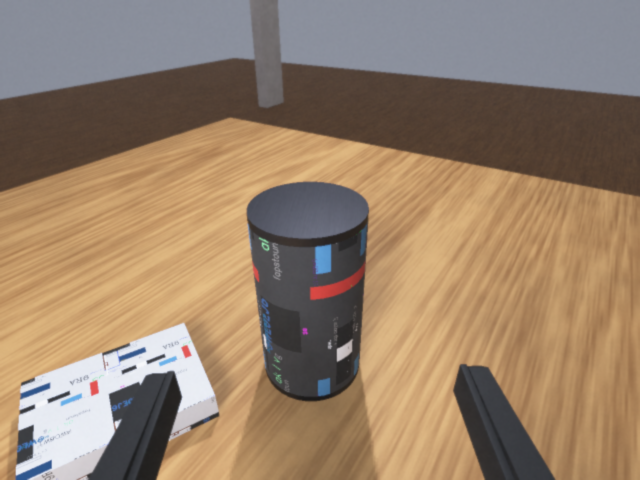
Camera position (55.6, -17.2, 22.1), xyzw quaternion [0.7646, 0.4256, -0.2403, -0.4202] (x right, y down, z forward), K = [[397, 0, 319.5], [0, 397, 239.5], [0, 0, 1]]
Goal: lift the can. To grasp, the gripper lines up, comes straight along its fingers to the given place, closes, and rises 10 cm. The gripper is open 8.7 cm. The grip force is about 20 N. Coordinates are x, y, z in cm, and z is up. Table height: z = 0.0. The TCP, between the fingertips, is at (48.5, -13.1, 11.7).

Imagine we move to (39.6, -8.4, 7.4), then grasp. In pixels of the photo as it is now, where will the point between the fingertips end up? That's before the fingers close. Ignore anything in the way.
(308, 286)

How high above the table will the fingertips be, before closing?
7.4 cm

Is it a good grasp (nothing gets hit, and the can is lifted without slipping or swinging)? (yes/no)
yes
